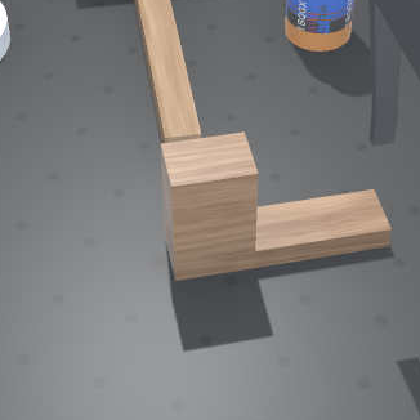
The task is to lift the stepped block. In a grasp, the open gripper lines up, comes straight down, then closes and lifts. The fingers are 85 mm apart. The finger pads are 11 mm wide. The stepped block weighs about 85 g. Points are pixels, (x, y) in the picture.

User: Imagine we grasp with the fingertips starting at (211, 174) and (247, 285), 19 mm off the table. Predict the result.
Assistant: It's held firmly, and lifts cleanly.
